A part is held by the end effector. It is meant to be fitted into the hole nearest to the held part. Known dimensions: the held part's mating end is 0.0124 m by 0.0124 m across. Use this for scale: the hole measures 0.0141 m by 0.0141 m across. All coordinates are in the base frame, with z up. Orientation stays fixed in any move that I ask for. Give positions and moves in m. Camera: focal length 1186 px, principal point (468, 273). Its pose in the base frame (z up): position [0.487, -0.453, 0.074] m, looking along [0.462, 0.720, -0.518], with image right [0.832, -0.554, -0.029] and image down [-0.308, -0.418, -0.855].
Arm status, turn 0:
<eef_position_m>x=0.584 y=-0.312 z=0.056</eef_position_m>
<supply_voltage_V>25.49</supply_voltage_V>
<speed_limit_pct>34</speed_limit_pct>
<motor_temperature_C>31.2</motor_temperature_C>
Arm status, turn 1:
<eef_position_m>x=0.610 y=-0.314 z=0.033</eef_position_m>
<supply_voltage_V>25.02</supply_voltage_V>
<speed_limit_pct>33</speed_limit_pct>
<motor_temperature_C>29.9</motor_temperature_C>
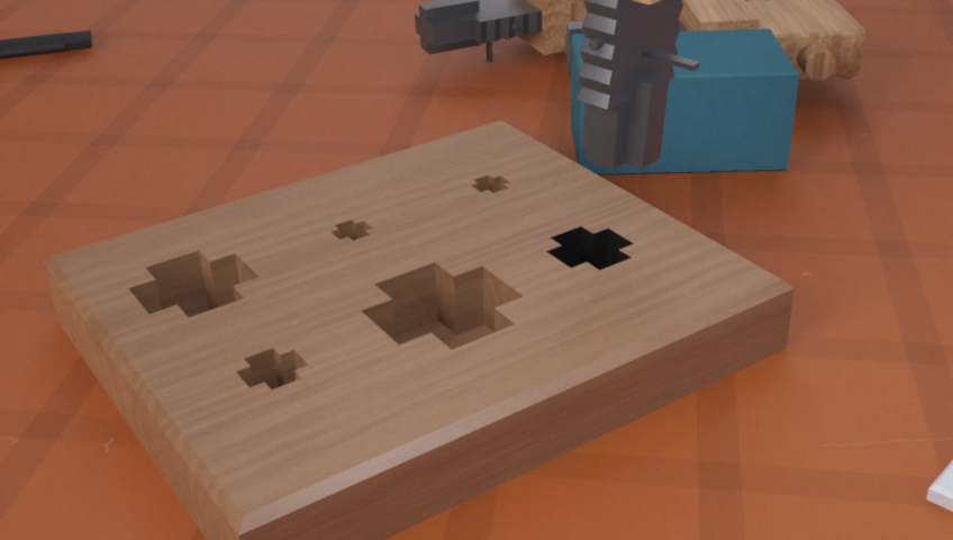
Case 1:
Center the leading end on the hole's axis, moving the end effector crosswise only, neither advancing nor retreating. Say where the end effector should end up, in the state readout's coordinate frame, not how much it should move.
x=0.605 y=-0.313 z=0.033
